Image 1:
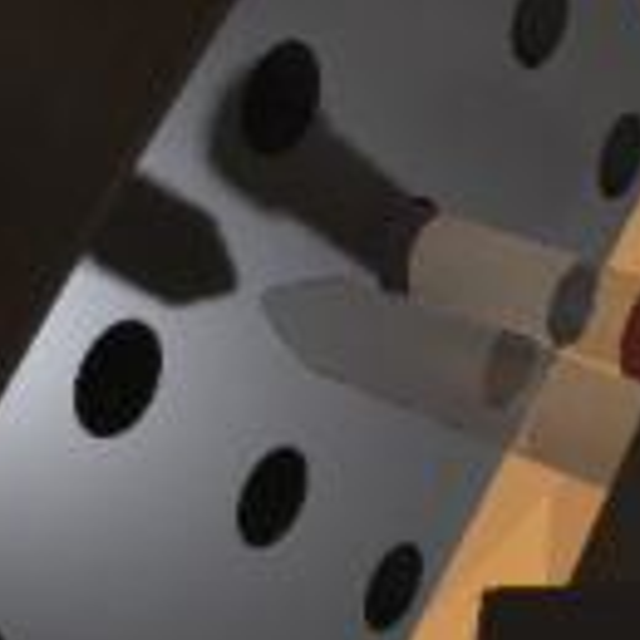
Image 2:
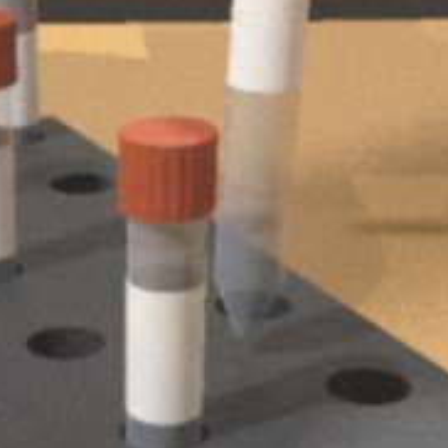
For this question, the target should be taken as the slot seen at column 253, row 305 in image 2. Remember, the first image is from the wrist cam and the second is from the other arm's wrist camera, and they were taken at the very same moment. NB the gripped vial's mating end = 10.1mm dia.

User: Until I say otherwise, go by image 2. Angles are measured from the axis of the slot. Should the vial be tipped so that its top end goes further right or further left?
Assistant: left
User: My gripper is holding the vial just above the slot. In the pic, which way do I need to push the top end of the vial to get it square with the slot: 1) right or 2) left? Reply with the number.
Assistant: 2
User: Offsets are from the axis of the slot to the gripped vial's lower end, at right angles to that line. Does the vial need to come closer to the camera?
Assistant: No.
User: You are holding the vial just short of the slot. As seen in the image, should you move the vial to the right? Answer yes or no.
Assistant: Yes
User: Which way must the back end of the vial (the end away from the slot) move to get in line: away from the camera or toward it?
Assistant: Toward it
